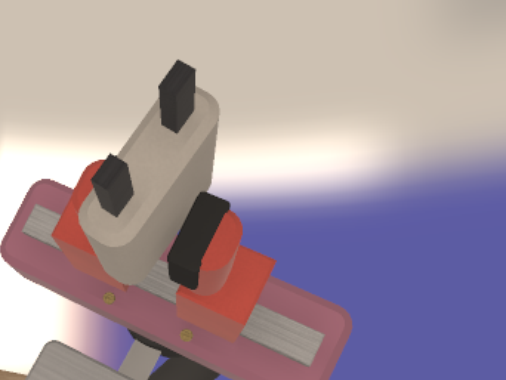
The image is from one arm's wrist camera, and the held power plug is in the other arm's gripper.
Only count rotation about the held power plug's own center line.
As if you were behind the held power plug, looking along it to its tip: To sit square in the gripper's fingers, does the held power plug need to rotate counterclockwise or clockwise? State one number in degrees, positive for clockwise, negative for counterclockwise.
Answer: 9
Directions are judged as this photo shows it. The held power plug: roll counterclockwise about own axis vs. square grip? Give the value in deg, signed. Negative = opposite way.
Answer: -9
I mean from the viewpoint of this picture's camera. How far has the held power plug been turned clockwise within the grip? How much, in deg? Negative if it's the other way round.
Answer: 9
